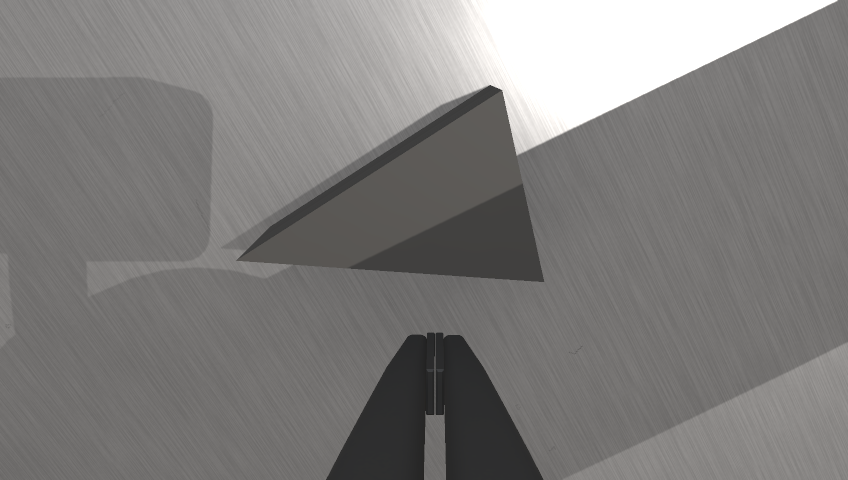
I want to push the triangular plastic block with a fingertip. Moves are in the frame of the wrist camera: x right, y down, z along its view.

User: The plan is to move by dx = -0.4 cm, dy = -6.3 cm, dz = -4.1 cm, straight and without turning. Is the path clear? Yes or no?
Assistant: No

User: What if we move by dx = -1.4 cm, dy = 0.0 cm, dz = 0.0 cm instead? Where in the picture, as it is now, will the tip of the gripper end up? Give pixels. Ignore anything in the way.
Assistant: (375, 352)

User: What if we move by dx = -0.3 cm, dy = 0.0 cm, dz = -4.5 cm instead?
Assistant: (419, 399)

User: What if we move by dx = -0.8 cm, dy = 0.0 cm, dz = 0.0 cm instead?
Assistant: (399, 352)

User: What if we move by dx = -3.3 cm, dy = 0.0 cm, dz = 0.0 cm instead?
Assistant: (292, 352)
